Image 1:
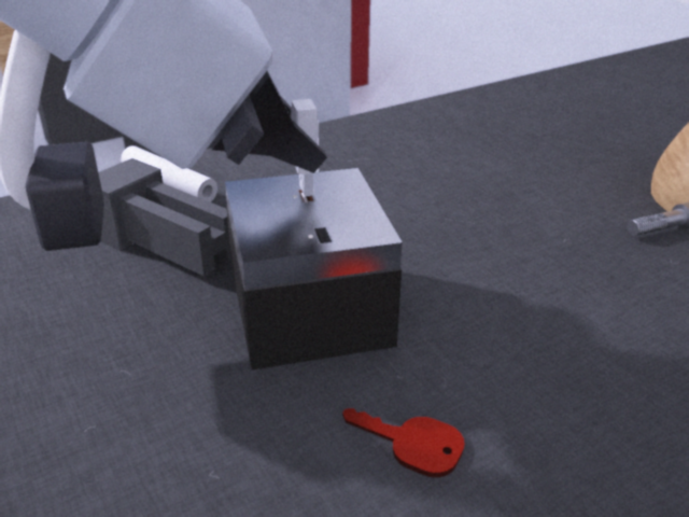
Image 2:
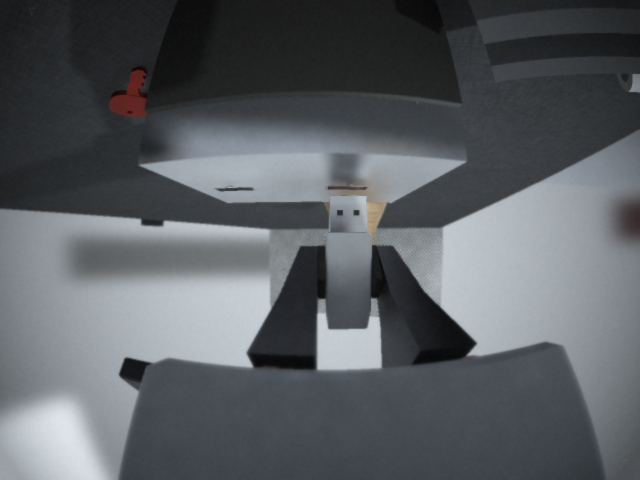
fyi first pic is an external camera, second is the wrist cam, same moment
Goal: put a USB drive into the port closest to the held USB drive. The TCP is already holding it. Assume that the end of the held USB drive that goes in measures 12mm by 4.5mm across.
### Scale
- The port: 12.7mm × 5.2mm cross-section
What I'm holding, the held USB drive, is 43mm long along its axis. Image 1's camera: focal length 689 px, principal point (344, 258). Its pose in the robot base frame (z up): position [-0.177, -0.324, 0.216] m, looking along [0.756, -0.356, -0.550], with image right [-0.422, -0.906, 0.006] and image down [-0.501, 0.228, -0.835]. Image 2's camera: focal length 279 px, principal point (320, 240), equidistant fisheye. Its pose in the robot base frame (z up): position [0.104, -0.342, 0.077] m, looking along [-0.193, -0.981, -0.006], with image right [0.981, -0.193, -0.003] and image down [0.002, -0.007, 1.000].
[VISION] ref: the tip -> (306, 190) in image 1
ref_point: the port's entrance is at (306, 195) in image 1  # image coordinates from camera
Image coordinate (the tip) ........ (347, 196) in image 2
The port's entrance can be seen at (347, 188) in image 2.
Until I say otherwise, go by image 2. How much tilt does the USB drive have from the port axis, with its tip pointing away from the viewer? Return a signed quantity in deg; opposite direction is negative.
0
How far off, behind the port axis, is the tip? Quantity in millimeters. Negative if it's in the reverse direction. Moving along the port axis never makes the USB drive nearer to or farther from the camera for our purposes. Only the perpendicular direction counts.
0.3
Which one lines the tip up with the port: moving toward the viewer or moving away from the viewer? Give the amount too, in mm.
Toward, 0.3 mm
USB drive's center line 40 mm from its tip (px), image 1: (304, 110)
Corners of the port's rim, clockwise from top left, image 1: (298, 190), (308, 188), (314, 201), (303, 202)
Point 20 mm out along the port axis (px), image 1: (305, 157)
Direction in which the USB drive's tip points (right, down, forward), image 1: [0.00, 0.84, 0.55]
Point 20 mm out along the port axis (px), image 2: (347, 249)
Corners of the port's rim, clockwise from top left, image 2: (328, 186), (367, 186), (365, 189), (327, 189)
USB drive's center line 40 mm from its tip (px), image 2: (347, 317)
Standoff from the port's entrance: 2.6 mm
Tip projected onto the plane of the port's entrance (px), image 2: (347, 188)
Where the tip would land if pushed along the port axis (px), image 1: (306, 195)
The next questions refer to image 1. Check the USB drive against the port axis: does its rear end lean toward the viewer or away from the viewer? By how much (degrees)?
0 degrees
